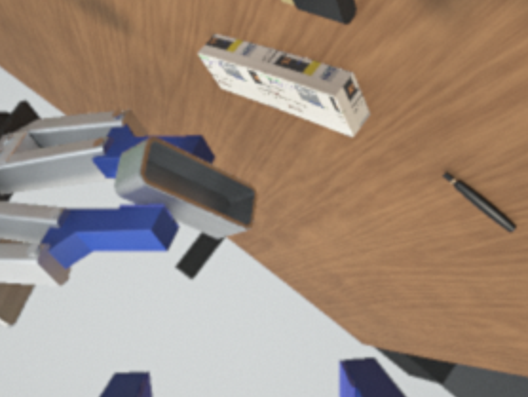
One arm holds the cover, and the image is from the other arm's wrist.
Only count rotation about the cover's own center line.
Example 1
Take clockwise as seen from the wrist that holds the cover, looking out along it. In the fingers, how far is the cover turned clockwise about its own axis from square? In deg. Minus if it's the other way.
17

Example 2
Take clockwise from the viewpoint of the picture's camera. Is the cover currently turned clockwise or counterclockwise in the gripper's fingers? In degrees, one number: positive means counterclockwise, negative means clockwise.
17

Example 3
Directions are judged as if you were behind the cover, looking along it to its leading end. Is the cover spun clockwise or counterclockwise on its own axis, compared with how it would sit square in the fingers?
Clockwise
